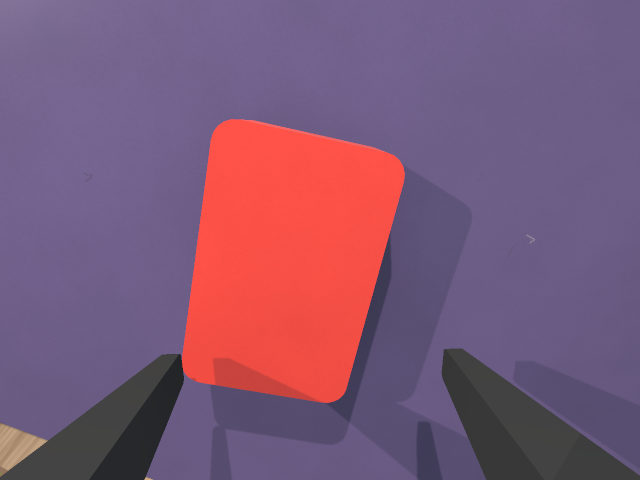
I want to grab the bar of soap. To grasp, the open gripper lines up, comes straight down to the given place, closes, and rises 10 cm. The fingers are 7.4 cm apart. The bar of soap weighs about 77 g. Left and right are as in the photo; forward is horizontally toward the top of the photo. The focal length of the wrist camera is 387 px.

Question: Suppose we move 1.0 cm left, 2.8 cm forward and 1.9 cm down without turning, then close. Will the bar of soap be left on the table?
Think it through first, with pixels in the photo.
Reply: Open fingertips: [158, 250] and [397, 247]
Their height above the table: 1.3 cm
Way in: clear.
The fingers overlap it by 1.1 cm from their tips.
Width at the pads: 5.4 cm
Once gripped, the pads press on it about 10° from head-on.
Weight: about 77 g
Center of mass: [287, 263], 0.5 cm horizontally from the middle of where it's gripped
The pads can hold that.
Answer: No
